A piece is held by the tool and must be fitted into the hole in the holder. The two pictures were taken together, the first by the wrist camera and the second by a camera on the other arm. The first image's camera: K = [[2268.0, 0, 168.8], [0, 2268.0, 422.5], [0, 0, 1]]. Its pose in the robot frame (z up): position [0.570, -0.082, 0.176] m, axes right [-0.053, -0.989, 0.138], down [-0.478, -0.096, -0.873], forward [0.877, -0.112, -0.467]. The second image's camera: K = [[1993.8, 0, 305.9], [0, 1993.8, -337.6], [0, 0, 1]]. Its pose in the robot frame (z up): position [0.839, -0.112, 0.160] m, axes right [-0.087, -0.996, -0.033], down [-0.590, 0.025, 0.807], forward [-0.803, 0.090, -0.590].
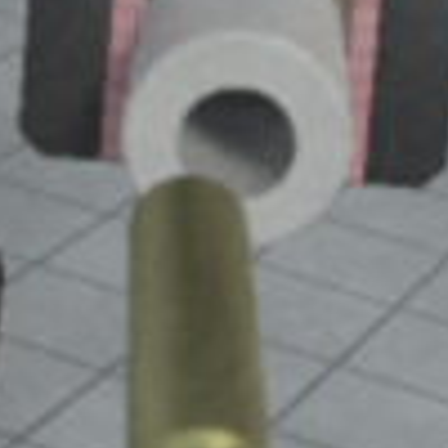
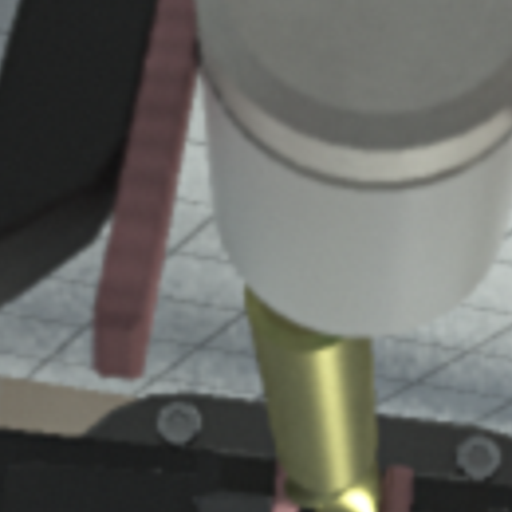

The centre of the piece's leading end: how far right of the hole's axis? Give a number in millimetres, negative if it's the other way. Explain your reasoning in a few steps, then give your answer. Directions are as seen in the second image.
Leading end at [305, 284], hole at [360, 189]
Gap along the axis ≈ 16.7 mm
Pushed straight in, it lands at [308, 186]
Its miss has a component of 52.5 px left
Scale that way ≈ 17.28 px/mm
Offset = 52.5 / 17.28 = 3.0 mm
Answer: -3.0

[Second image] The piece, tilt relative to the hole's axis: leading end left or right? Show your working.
Leading end at [305, 284]
50 mm back along its center line: [331, 480]
If it were straight, that would be at [300, 484]
The difference has a component of 31.6 px right
At about 11.78 px/mm, that's 31.6 / 11.78 = 2.7 mm
Its tail end leans asin(2.7 / 50) = 3° that way, so its leading end points left
Answer: Left
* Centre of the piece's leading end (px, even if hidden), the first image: [188, 225]
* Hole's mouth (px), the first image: [236, 144]
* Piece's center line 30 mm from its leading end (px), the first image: [197, 437]
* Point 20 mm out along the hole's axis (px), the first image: [231, 250]
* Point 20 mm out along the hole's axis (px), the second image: [351, 303]
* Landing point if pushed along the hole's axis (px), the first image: [196, 138]
